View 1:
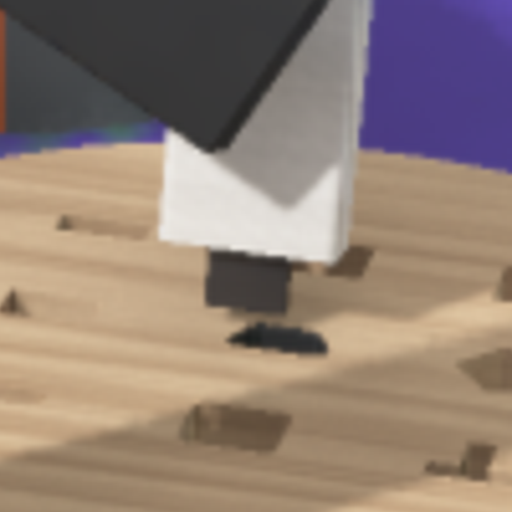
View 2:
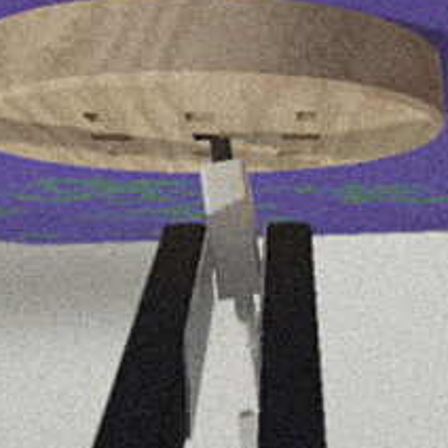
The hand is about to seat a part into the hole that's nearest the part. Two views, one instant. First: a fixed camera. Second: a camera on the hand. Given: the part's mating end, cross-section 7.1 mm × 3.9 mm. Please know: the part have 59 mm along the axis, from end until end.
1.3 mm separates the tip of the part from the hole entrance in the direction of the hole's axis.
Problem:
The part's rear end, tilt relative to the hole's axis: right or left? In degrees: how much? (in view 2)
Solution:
Right, 9 deg

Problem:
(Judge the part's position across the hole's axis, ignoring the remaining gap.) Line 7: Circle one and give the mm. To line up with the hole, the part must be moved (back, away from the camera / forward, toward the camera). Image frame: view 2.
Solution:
Back, away from the camera, 3.6 mm
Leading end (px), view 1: (248, 306)
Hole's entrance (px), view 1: (281, 339)
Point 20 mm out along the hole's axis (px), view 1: (295, 106)
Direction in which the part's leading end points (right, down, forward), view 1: [-0.11, 0.91, 0.40]
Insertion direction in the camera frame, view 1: [-0.09, 0.84, 0.54]
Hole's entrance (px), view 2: (206, 137)
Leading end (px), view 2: (220, 140)
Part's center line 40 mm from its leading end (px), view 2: (252, 356)
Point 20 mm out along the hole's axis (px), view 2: (204, 239)
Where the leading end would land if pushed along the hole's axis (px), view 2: (220, 133)
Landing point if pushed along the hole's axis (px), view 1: (247, 320)

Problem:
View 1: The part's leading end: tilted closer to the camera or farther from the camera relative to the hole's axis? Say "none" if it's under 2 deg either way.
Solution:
Closer

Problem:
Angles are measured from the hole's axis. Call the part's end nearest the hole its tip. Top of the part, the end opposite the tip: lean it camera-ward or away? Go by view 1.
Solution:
Camera-ward

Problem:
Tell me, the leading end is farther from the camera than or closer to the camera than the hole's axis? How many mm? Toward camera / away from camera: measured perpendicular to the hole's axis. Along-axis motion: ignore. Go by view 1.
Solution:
Farther, 3.5 mm
